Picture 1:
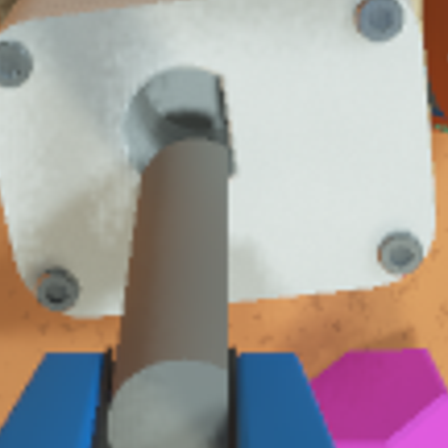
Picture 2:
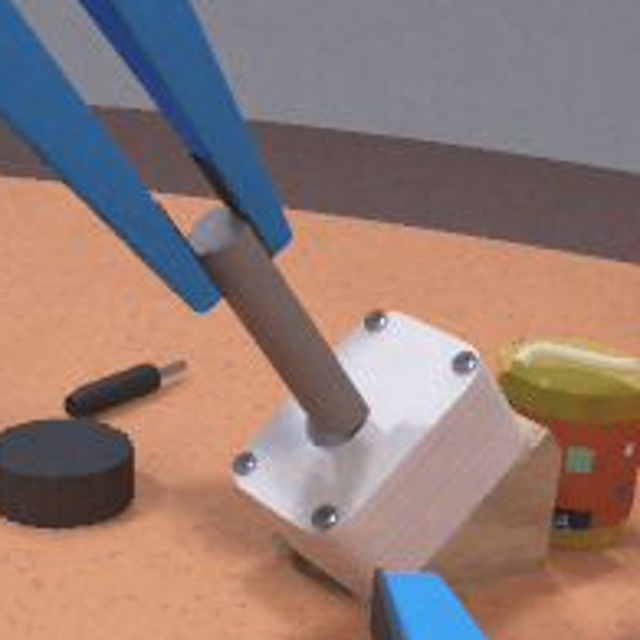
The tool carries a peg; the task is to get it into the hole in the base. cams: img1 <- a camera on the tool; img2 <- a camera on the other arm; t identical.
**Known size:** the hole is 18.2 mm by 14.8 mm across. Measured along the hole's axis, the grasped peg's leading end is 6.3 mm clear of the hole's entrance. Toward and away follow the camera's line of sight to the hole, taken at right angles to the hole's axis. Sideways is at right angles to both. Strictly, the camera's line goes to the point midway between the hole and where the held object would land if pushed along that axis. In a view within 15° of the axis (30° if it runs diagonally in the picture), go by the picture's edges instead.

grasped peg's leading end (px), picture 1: (196, 193)
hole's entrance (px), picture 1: (188, 131)
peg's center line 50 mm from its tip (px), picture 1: (187, 366)
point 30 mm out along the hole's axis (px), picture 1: (172, 213)
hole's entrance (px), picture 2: (336, 417)
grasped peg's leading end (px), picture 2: (342, 409)
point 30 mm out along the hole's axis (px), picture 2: (278, 341)
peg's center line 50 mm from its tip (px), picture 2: (246, 268)
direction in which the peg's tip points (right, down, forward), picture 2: [0.51, 0.54, 0.68]
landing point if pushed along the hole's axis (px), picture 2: (354, 425)
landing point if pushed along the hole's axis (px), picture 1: (198, 176)

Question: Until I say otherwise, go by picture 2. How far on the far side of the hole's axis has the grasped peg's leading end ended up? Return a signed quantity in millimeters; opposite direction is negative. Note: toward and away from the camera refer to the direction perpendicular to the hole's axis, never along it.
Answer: -6.5

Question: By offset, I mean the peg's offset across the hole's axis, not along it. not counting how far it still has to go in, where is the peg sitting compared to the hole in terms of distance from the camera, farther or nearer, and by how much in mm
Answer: nearer, 6.5 mm

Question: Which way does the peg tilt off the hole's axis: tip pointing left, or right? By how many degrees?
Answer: left, 2°

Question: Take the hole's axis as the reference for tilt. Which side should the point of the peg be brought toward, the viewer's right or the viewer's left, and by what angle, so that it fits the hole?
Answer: The viewer's right, 2°

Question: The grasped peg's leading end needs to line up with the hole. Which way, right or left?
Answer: left

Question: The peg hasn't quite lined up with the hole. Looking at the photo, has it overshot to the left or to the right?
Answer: It has overshot to the right.

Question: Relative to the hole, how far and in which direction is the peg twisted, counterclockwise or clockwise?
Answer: It's twisted 8° clockwise.

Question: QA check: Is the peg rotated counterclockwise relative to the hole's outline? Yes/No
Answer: No
